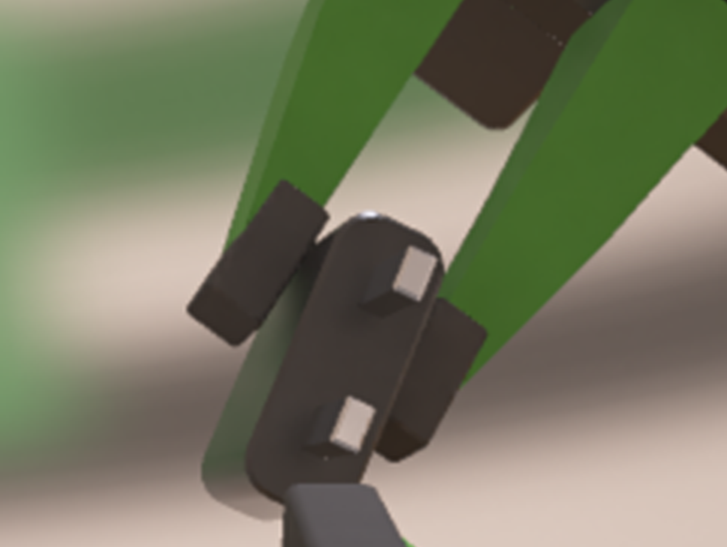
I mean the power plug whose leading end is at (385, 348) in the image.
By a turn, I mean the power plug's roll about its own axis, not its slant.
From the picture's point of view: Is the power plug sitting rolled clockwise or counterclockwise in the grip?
Counterclockwise

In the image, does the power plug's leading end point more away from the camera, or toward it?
Toward
